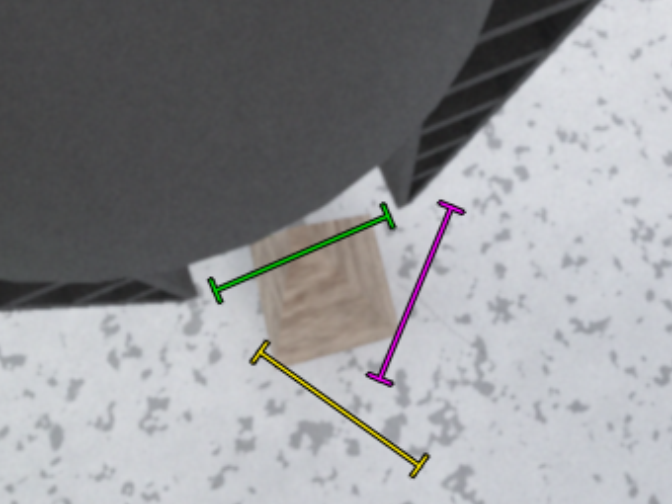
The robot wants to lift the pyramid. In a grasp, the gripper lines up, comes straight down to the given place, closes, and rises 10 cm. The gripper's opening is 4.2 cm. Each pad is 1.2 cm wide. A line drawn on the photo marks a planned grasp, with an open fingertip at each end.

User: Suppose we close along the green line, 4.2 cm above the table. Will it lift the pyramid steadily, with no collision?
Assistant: Yes
